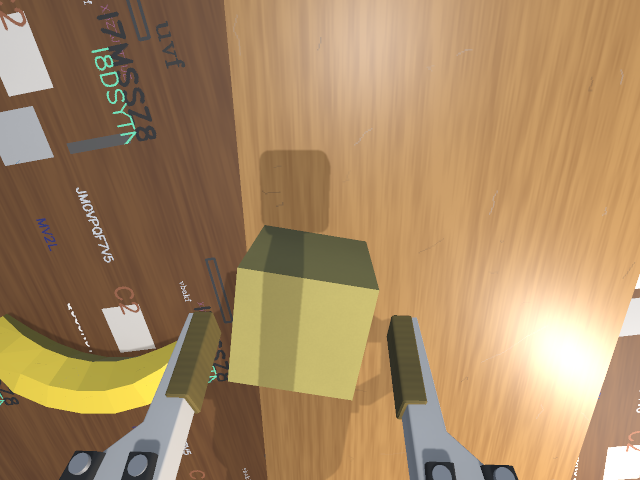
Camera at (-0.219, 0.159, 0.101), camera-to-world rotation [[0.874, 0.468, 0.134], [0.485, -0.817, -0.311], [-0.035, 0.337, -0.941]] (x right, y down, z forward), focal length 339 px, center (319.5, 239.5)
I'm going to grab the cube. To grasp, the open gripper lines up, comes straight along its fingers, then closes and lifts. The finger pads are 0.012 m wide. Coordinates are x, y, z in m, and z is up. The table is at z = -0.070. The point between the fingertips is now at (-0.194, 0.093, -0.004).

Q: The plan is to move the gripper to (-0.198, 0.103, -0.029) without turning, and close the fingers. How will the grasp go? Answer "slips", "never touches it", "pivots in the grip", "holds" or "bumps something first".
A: holds

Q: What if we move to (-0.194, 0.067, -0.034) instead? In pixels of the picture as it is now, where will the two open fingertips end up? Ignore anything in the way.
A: (216, 327) and (348, 330)

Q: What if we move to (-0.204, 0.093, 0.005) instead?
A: (181, 324) and (366, 327)

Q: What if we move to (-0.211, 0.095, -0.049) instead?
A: (217, 252) and (346, 254)

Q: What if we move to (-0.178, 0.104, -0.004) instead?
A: (270, 319) and (443, 322)
